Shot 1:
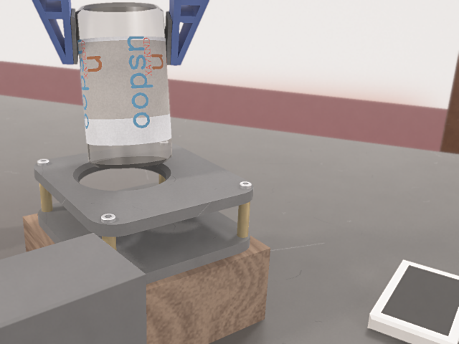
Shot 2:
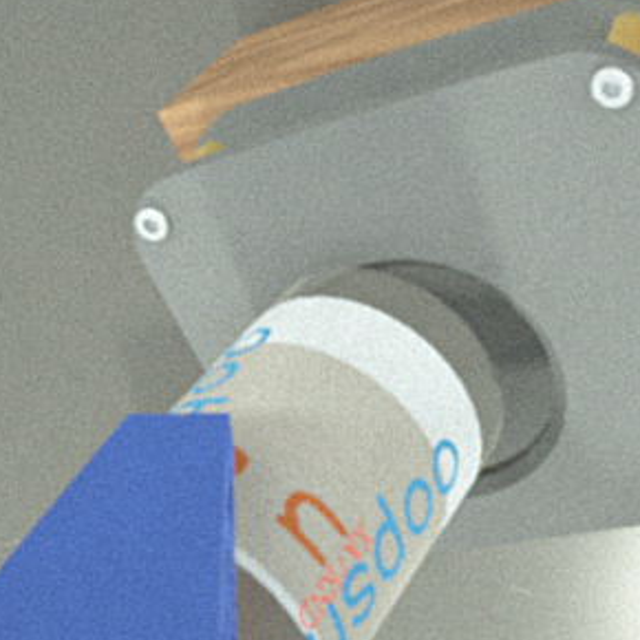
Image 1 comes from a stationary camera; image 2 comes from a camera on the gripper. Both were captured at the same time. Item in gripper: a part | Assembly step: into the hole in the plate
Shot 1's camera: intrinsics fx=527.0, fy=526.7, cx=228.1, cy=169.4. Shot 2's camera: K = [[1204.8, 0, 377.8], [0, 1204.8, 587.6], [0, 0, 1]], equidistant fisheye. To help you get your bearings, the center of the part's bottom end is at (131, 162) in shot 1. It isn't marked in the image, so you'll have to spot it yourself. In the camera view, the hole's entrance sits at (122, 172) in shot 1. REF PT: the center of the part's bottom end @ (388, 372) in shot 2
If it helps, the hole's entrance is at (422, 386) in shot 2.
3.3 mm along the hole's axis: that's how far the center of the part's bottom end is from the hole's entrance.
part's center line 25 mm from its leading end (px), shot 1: (127, 106)
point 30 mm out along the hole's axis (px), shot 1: (121, 106)
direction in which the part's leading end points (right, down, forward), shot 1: [0.04, 0.98, 0.18]
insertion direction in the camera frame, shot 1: [-0.05, 0.94, 0.34]
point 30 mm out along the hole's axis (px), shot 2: (365, 519)
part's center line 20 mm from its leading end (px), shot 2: (321, 456)
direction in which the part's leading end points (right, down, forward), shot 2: [0.45, -0.67, 0.59]
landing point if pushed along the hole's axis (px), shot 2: (394, 360)
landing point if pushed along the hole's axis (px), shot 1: (131, 168)

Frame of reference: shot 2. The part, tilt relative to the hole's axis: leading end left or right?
right

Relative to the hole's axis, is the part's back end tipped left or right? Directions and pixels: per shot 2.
left

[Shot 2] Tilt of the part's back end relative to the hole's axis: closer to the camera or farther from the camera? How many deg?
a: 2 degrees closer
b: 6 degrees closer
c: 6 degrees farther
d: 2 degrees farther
c

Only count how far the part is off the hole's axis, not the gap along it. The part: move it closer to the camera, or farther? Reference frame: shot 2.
Farther

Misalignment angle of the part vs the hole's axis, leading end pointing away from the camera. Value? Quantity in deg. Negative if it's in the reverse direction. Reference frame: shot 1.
-11

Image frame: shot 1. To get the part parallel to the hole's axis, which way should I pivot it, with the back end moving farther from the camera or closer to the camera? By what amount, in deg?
11 degrees closer
